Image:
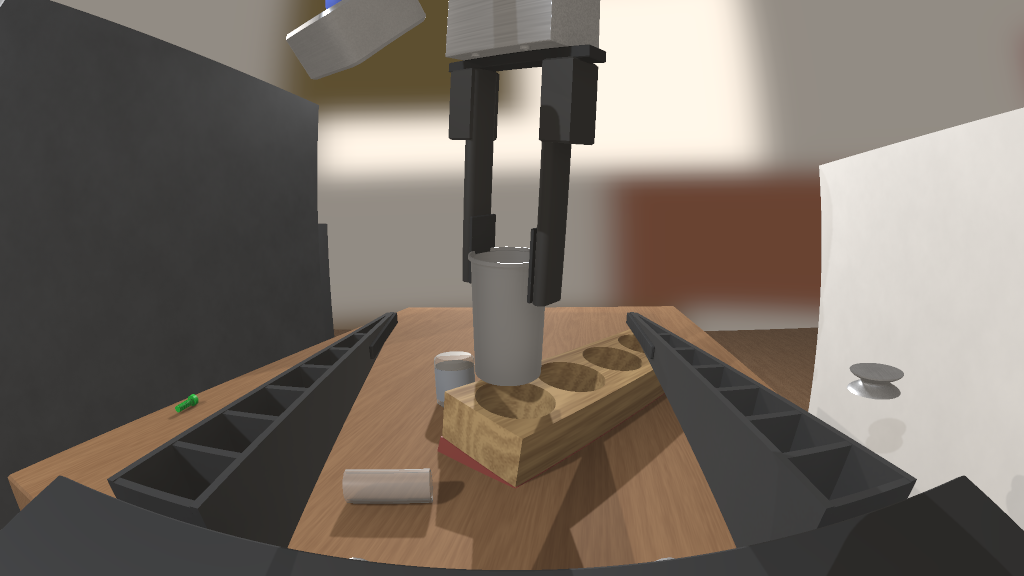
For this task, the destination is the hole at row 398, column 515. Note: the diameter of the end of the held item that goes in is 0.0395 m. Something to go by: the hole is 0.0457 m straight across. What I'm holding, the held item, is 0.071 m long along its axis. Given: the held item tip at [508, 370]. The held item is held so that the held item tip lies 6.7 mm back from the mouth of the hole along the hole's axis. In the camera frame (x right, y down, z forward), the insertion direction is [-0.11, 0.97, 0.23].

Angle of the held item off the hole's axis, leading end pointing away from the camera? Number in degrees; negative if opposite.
3
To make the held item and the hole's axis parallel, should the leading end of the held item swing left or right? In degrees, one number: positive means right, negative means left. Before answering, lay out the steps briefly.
Leading end at [508, 370]
50 mm back along its center line: [508, 290]
If it were straight, that would be at [517, 290]
The difference has a component of 8.4 px left
At about 1.77 px/mm, that's 8.4 / 1.77 = 4.7 mm
Its back end leans asin(4.7 / 50) = 5° that way, so its leading end points right
=> -5
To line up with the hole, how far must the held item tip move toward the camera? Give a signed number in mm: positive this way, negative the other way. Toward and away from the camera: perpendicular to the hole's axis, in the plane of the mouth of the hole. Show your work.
Leading end at [508, 370], hole at [515, 398]
Gap along the axis ≈ 6.7 mm
Pushed straight in, it lands at [506, 380]
Its miss has a component of 16.5 px away from the camera
Scale that way ≈ 0.76 px/mm
Offset = 16.5 / 0.76 = 21.7 mm
=> 21.7
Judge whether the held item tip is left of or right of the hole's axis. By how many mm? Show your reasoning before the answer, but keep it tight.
Leading end at [508, 370], hole at [515, 398]
Gap along the axis ≈ 6.7 mm
Pushed straight in, it lands at [506, 380]
Its miss has a component of 10.9 px left
Scale that way ≈ 1.72 px/mm
Offset = 10.9 / 1.72 = 6.3 mm
=> Left, 6.3 mm
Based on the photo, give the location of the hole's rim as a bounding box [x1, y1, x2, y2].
[475, 380, 555, 419]
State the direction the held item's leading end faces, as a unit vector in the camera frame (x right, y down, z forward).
[-0.01, 0.96, 0.28]
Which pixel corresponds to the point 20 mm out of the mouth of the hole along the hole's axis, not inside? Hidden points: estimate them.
[519, 366]
